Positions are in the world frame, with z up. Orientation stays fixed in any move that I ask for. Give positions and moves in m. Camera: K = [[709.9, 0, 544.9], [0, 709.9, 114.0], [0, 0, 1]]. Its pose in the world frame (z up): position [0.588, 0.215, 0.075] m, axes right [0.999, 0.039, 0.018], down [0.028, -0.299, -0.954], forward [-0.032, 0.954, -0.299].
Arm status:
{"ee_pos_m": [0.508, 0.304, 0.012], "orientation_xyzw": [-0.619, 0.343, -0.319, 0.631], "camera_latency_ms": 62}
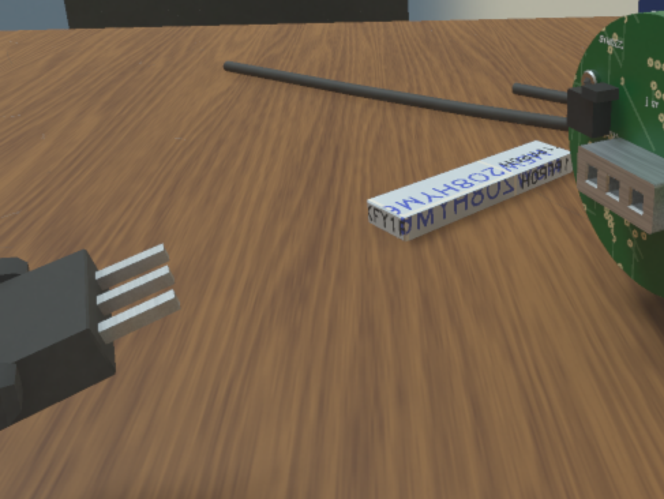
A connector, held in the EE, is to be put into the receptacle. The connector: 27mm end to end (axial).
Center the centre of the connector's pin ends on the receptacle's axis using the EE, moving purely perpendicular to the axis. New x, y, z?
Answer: [0.512, 0.299, 0.012]

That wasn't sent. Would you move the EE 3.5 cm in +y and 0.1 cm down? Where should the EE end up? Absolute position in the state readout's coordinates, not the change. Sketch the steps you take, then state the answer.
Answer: Now at [0.508, 0.304, 0.012]
Move by [0.000, 0.035, -0.001]
x: 0.508 + 0.000 = 0.508
y: 0.304 + 0.035 = 0.339
z: 0.012 - 0.001 = 0.011
Answer: [0.508, 0.339, 0.011]
